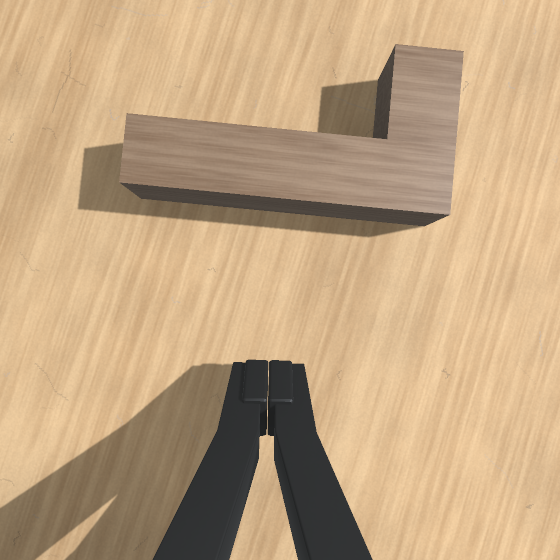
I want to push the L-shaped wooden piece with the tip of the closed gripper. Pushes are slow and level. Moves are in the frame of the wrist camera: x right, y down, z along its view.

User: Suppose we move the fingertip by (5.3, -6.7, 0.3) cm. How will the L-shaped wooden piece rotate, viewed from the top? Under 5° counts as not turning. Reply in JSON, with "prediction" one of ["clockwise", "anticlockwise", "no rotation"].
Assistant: {"prediction": "anticlockwise"}

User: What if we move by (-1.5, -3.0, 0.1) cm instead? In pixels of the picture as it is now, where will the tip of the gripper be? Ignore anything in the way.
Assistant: (220, 279)
